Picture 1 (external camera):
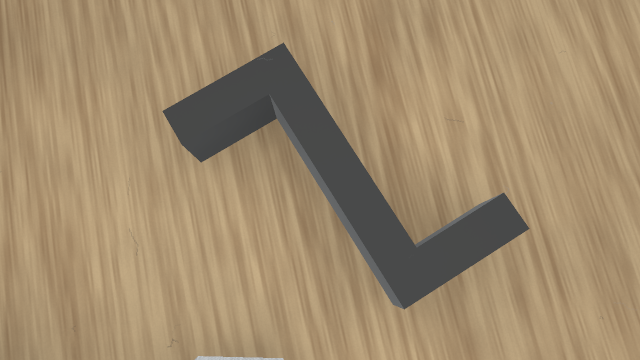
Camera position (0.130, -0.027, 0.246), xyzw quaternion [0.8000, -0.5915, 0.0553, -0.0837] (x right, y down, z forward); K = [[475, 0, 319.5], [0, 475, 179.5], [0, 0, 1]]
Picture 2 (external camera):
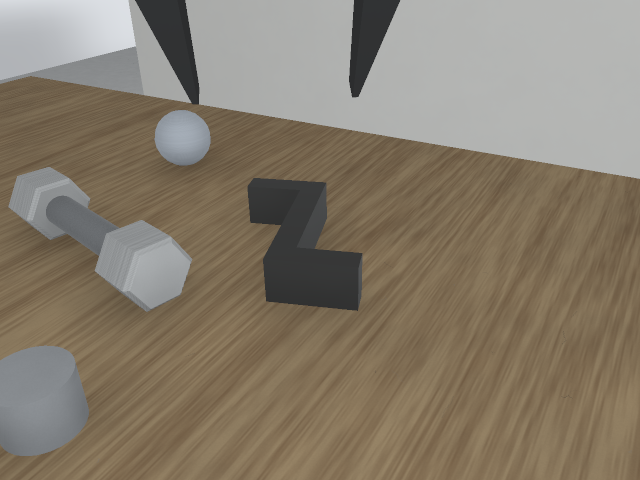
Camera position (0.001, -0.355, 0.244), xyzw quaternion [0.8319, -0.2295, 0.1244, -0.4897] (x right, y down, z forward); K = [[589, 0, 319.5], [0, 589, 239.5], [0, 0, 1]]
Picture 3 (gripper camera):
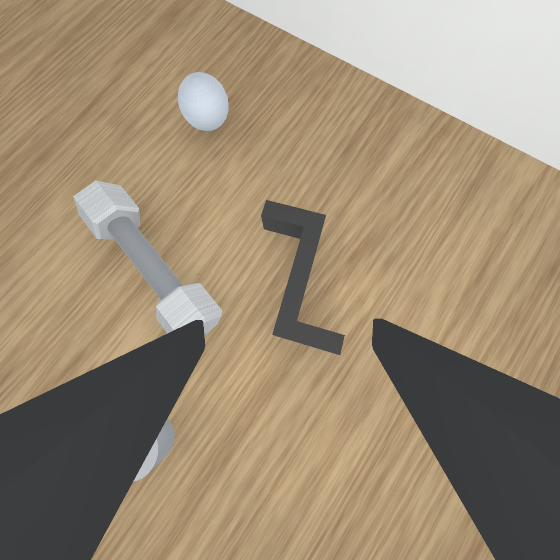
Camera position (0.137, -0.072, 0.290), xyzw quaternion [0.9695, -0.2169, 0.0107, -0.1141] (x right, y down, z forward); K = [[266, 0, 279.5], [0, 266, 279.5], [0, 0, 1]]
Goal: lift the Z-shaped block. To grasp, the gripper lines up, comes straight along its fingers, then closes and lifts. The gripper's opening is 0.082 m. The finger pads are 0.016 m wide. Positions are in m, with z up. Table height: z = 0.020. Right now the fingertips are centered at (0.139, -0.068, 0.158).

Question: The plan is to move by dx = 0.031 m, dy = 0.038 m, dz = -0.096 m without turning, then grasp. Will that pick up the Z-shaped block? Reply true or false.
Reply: false

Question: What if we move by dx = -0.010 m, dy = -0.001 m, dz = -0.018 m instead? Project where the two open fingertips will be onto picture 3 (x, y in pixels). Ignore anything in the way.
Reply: (199, 344) and (348, 343)

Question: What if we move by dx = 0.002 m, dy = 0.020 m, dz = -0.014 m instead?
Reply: (201, 299) and (349, 298)

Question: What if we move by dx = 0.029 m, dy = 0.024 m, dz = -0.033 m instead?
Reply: (248, 280) and (378, 278)

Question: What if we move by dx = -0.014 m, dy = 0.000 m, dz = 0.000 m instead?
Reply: (177, 346) and (346, 345)

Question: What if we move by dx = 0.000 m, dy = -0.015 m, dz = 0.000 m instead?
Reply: (215, 362) and (388, 361)

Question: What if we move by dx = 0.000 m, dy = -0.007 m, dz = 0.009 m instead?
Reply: (203, 347) and (386, 346)

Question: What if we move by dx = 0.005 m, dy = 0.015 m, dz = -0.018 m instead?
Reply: (213, 306) and (357, 305)

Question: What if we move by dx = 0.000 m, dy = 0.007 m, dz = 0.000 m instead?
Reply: (199, 320) and (365, 319)
